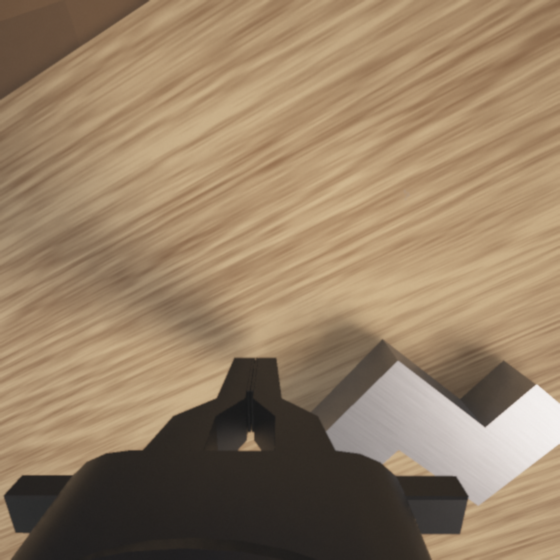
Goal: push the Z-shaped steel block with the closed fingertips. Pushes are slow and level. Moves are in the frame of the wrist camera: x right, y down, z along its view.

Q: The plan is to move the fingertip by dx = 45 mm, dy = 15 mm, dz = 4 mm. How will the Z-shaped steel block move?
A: It slides along with almost no turn.
